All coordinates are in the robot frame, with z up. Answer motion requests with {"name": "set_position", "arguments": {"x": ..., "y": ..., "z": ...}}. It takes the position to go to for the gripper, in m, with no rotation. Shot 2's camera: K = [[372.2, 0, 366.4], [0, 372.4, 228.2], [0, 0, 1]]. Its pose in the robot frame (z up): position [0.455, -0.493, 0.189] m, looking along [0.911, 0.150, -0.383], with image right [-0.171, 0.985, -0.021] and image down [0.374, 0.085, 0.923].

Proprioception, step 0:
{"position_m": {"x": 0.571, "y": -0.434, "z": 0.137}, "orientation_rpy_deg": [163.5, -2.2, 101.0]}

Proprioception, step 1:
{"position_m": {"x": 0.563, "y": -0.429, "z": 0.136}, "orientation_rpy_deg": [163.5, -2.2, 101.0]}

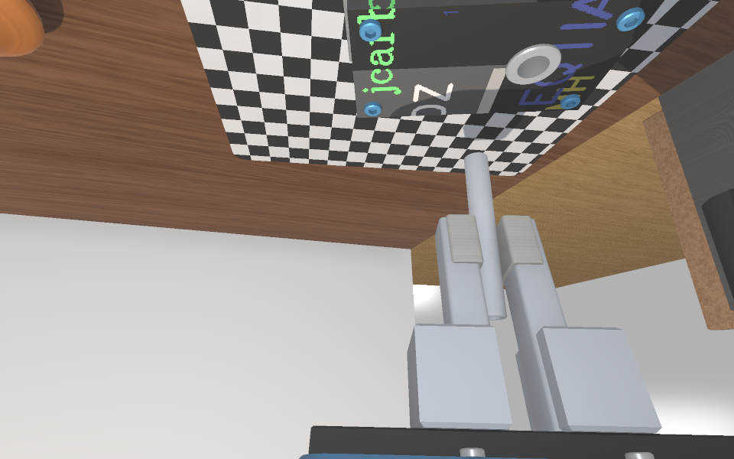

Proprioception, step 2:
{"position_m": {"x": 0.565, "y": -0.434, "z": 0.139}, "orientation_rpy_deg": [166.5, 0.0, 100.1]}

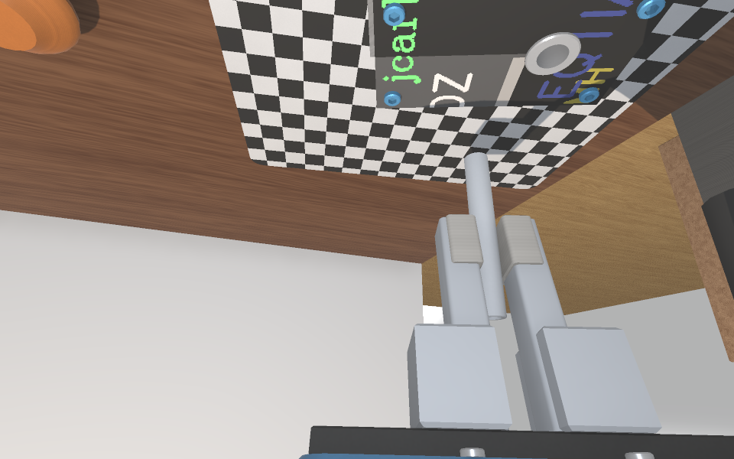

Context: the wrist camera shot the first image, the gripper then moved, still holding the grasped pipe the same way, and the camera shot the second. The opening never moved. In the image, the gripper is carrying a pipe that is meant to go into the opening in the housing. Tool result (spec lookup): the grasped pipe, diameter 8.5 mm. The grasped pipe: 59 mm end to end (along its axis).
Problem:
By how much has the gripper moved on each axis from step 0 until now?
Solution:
{"x": -0.006, "y": 0.000, "z": 0.002}

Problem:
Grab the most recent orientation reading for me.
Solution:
[166.5, 0.0, 100.1]

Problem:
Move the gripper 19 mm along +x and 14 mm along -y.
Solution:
{"name": "set_position", "arguments": {"x": 0.584, "y": -0.448, "z": 0.139}}

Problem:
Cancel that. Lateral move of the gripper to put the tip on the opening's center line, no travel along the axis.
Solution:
{"name": "set_position", "arguments": {"x": 0.526, "y": -0.427, "z": 0.139}}
